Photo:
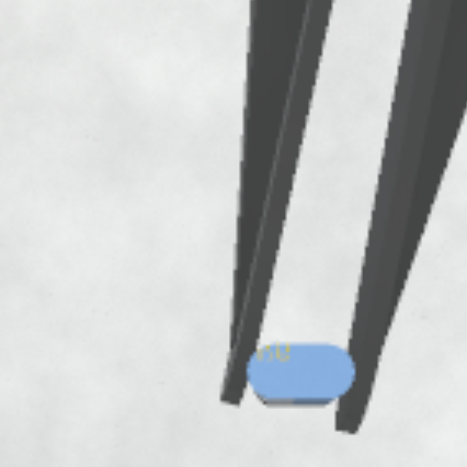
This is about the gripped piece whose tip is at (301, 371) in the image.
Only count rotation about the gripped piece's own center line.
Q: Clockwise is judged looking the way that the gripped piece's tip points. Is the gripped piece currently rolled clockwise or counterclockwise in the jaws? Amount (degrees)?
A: clockwise, 14°
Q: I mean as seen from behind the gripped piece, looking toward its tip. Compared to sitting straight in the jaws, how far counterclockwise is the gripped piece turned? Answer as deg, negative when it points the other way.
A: -14
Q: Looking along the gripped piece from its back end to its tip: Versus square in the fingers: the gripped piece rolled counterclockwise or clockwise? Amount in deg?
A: clockwise, 14°
